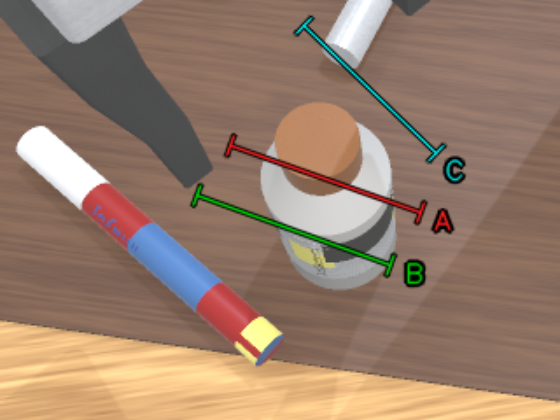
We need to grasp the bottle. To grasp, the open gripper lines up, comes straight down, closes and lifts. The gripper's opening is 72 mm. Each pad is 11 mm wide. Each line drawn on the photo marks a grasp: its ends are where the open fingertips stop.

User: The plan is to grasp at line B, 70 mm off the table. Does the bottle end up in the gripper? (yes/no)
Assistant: no
